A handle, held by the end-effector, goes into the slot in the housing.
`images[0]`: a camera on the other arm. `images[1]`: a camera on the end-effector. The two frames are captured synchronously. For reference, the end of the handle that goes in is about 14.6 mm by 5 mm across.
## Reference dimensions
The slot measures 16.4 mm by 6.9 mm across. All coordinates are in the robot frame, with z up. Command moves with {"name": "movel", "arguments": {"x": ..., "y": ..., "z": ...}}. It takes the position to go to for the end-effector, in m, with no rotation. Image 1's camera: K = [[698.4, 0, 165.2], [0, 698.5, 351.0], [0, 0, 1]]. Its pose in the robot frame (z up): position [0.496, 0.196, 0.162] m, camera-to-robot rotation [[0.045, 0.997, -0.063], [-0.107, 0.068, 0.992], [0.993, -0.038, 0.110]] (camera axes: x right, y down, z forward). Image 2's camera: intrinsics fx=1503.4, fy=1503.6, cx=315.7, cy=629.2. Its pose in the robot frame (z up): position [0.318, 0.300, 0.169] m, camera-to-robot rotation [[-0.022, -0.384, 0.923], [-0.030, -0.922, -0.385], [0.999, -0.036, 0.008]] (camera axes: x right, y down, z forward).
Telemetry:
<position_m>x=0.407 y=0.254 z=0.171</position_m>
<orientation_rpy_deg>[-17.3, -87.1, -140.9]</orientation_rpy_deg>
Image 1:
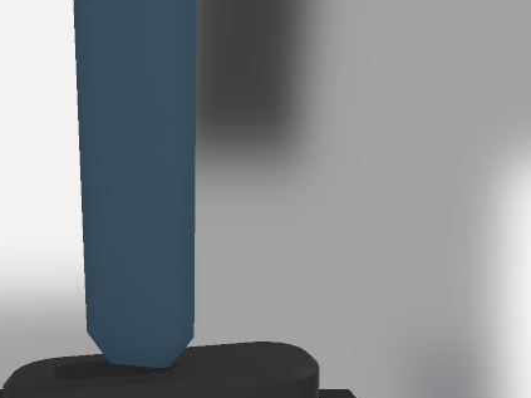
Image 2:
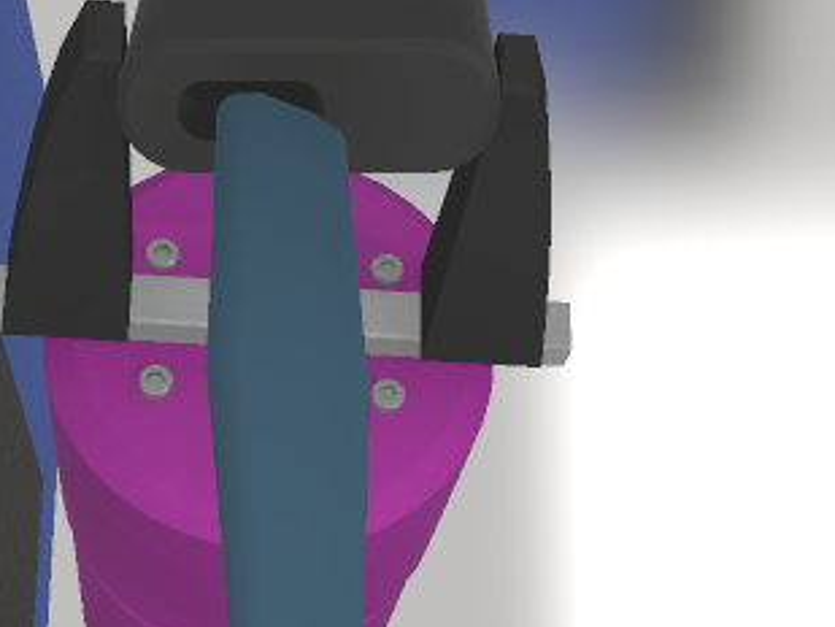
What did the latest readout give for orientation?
[-17.3, -87.1, -140.9]
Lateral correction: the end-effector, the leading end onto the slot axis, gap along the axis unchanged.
{"name": "movel", "arguments": {"x": 0.407, "y": 0.254, "z": 0.168}}
